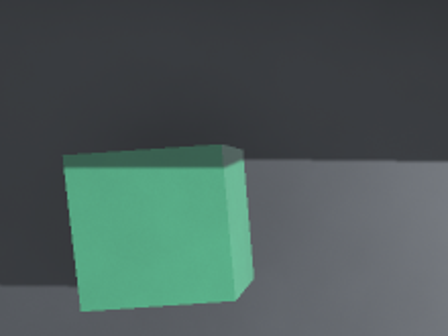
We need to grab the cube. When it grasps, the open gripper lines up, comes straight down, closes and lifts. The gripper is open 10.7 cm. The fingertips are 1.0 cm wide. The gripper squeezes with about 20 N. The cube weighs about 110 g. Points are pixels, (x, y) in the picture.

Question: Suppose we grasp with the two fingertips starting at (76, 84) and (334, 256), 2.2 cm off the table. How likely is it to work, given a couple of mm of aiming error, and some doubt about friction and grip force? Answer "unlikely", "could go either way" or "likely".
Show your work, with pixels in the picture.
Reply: Way in: clear.
The fingers overlap it by 2.7 cm from their tips.
They meet a corner or a slope.
That's too steep for friction to hold.
Answer: unlikely
